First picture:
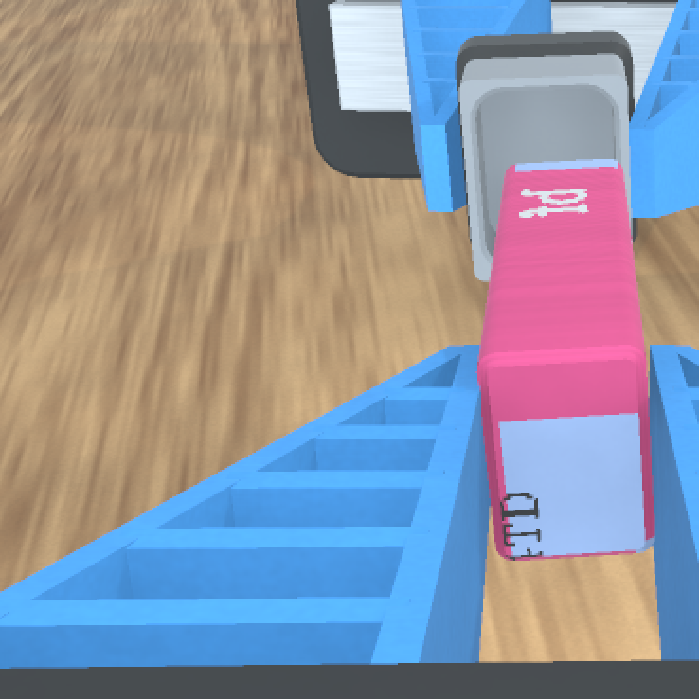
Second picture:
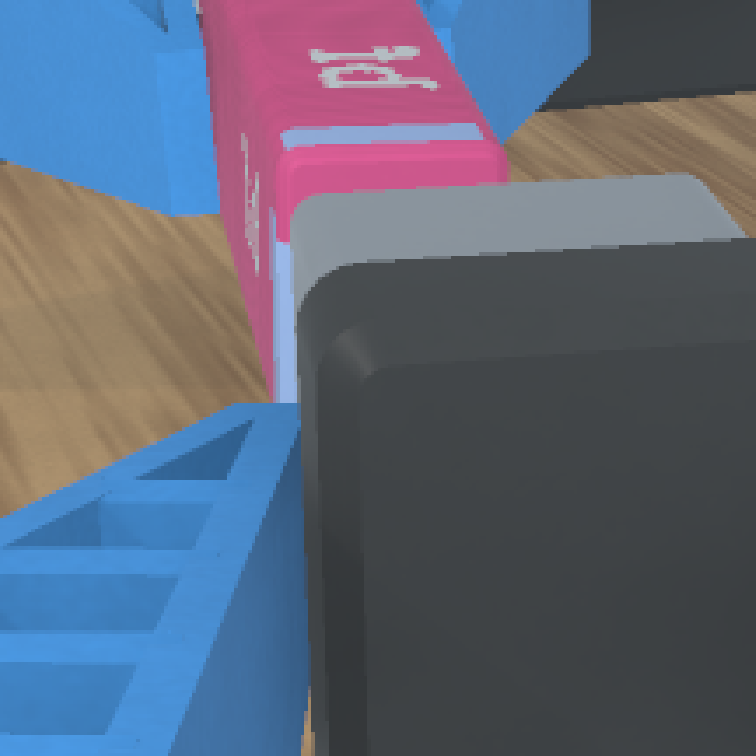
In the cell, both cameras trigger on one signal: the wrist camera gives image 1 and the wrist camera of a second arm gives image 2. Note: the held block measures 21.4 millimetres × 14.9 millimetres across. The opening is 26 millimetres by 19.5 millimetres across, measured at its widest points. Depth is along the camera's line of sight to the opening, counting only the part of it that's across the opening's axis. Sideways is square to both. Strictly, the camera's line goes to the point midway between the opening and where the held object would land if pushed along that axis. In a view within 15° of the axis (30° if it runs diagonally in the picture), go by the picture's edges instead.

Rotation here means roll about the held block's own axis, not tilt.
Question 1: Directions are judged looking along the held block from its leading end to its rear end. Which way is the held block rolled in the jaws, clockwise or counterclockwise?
Clockwise
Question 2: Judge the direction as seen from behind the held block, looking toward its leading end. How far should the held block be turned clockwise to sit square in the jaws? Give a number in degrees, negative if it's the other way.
4
